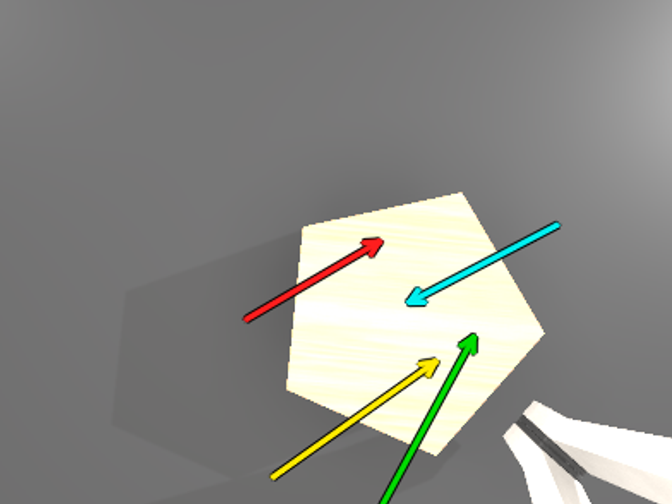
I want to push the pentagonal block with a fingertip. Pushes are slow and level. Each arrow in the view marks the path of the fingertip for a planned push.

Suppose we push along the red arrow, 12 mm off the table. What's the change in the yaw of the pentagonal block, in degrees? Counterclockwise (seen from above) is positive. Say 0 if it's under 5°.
-36
